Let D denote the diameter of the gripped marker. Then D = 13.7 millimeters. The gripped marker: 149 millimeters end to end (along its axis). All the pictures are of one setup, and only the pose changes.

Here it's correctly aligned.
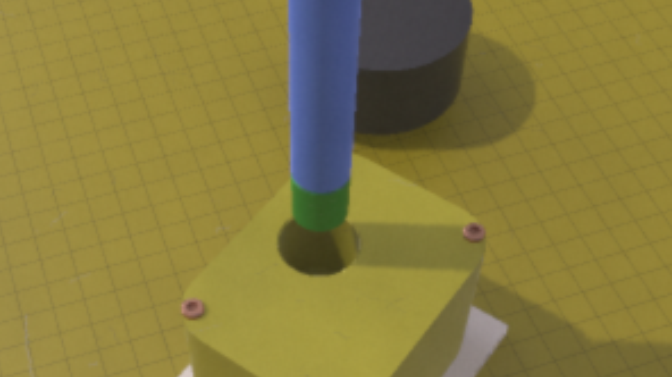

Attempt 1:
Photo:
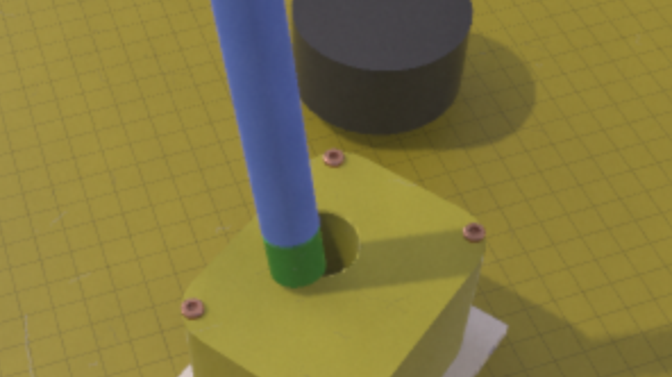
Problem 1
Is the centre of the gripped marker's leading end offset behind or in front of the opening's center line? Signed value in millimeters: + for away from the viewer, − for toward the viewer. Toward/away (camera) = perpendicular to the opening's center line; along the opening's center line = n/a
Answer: -9.7
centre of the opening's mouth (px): (319, 242)
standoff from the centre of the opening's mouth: 1.3 mm

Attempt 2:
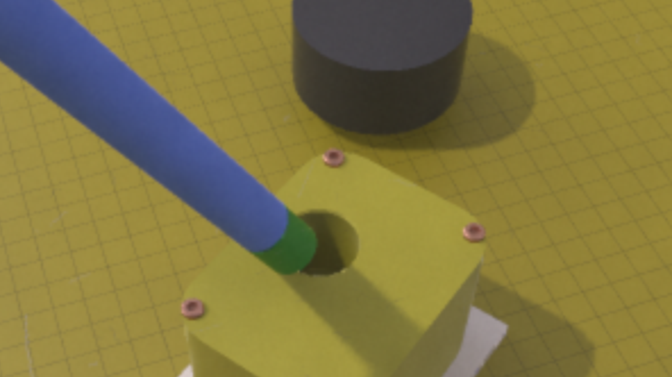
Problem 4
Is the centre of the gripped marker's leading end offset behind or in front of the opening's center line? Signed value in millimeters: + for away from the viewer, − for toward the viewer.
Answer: -6.5
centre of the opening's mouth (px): (319, 242)
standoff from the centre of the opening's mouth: 4.9 mm
